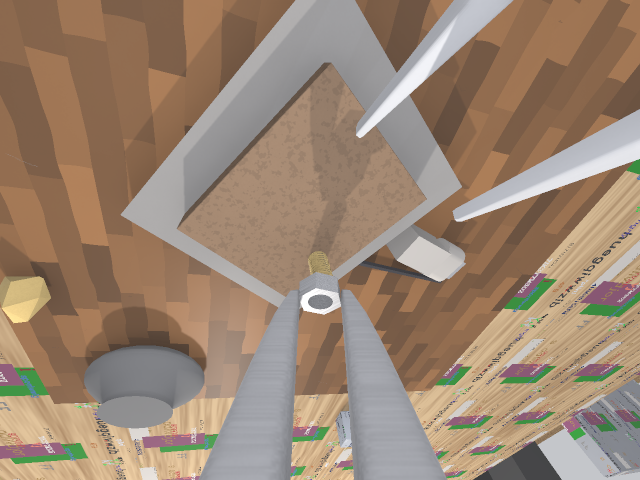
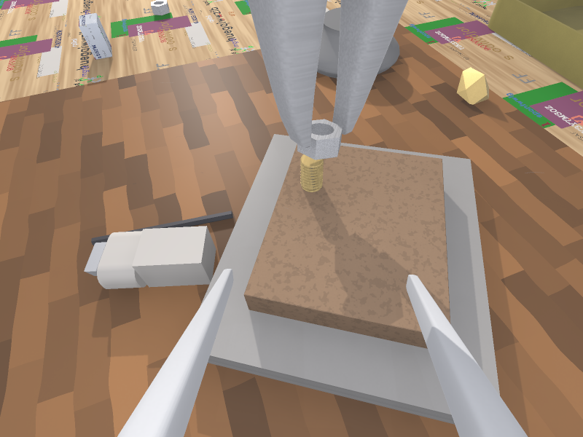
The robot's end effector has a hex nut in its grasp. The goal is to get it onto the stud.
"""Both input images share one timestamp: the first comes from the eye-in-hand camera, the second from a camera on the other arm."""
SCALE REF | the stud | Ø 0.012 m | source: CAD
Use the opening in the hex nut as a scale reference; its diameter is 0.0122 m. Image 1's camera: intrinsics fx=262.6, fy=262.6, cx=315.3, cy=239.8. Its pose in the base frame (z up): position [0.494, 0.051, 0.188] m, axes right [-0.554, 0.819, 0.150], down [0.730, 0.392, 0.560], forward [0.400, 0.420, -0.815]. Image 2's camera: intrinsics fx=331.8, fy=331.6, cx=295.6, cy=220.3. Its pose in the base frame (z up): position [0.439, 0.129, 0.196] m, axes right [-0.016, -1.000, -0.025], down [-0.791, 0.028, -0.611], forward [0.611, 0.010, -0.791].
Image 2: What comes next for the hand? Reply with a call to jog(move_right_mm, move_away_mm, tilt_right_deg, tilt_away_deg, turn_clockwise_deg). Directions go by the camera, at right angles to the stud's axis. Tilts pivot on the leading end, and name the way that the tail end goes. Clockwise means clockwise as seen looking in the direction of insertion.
jog(-3.3, 0.1, -3, -11, 0)
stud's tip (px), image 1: (322, 279)
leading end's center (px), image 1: (320, 285)
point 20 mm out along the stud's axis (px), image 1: (329, 307)
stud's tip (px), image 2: (312, 159)
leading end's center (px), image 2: (319, 148)
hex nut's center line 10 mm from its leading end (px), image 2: (320, 129)
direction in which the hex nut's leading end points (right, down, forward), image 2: [-0.03, 0.75, 0.66]
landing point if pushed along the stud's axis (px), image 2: (318, 159)
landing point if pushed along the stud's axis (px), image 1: (318, 276)
